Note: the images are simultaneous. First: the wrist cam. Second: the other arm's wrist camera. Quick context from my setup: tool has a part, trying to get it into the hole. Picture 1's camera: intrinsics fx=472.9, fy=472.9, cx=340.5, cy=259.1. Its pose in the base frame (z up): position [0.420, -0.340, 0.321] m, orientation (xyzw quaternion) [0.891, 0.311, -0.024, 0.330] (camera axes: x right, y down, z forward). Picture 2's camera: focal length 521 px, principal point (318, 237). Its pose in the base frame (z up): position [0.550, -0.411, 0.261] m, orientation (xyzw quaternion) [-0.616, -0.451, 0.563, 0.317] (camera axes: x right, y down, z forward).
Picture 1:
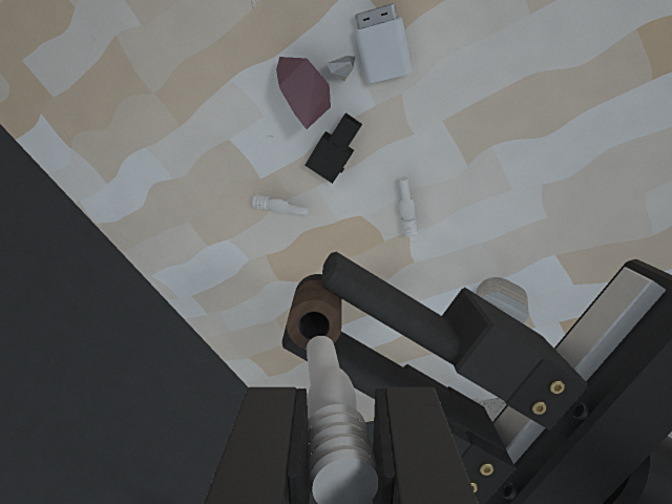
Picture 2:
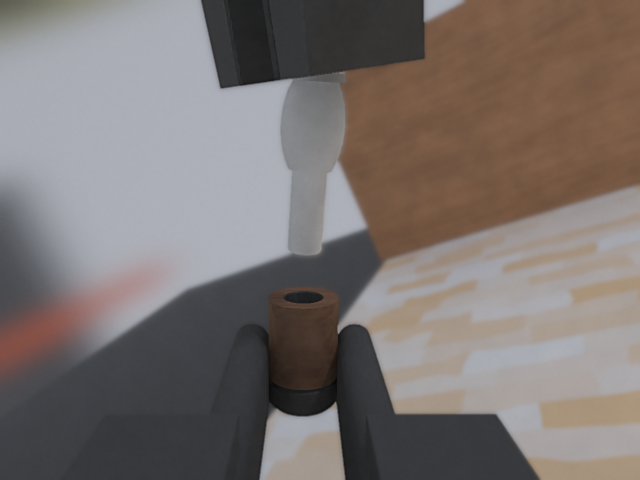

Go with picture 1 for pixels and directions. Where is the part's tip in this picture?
(320, 348)
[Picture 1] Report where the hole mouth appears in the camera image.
(314, 326)
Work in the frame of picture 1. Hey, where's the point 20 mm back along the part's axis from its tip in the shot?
(328, 392)
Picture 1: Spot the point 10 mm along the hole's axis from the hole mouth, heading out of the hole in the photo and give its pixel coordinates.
(311, 342)
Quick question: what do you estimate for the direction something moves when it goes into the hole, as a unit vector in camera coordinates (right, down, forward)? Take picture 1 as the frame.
[0.00, -0.27, 0.96]
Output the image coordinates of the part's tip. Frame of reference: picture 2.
(304, 250)
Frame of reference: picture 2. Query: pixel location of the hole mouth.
(303, 297)
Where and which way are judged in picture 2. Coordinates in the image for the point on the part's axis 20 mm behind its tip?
(311, 151)
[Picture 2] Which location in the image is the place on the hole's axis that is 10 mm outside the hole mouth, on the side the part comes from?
(303, 250)
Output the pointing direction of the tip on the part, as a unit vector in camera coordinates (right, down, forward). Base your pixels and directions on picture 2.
[-0.07, 0.95, 0.31]
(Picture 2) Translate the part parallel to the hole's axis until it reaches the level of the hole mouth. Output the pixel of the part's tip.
(304, 300)
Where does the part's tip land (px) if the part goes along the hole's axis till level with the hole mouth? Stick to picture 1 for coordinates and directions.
(321, 330)
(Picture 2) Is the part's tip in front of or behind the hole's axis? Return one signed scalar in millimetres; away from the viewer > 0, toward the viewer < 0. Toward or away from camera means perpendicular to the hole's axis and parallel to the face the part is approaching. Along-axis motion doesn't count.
-2.4
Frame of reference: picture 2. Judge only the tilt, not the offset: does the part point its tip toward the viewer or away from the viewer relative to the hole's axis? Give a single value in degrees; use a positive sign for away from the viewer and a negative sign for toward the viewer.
7
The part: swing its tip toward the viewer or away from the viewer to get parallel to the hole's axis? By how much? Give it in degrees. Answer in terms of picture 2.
toward, 7°
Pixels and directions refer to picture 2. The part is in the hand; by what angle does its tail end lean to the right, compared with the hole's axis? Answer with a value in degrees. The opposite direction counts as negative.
3
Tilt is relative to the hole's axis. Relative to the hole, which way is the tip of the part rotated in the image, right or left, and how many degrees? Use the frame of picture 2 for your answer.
Left, 3 degrees
